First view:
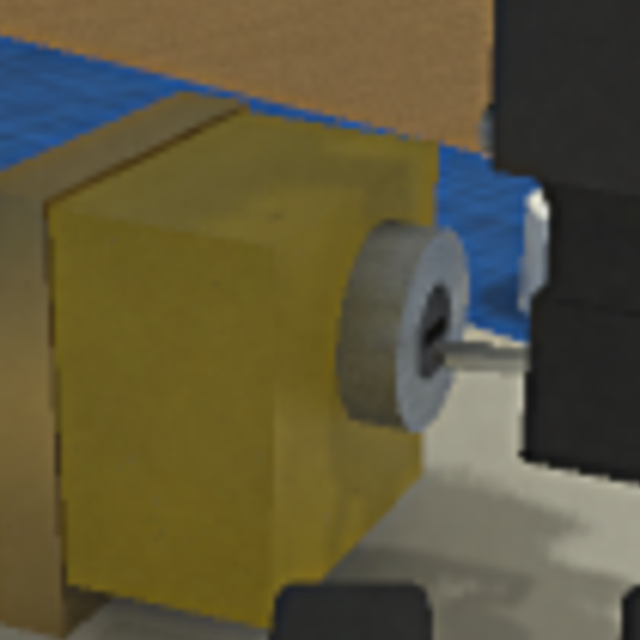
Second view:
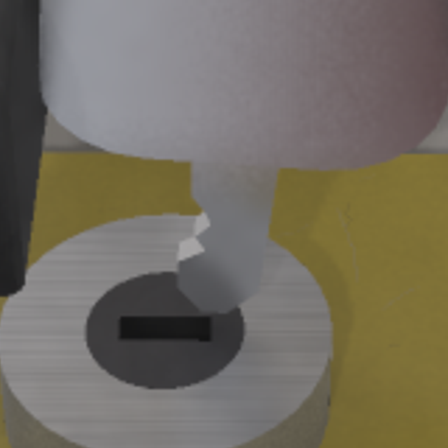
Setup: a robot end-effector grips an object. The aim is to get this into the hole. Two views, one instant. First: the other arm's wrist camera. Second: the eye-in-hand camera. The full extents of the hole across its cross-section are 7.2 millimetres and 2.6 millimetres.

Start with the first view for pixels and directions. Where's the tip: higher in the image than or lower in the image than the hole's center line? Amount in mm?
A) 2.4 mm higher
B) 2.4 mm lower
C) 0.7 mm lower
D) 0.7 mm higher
B

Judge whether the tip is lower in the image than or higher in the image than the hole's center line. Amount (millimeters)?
Lower, 2.4 mm

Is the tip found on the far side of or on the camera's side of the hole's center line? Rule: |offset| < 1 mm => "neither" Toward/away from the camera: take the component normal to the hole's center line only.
Camera's side

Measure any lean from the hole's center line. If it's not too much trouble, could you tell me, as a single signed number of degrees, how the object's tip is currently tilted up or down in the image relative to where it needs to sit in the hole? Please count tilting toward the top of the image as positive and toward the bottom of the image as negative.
-6°

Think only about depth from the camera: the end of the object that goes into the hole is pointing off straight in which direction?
Away from the camera

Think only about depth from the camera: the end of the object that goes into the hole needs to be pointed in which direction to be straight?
Toward the camera
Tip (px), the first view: (435, 352)
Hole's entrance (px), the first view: (433, 332)
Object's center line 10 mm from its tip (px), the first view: (507, 358)
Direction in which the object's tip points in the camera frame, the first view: [-0.92, -0.13, 0.38]
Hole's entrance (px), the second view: (165, 329)
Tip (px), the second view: (213, 303)
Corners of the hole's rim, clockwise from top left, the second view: (119, 316), (211, 317), (210, 341), (117, 340)
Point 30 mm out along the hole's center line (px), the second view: (155, 23)
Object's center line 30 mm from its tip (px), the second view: (249, 35)
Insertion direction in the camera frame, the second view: [-0.01, 0.80, 0.60]
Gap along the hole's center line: 1.7 mm
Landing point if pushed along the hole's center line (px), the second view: (214, 318)
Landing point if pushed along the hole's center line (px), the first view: (422, 350)
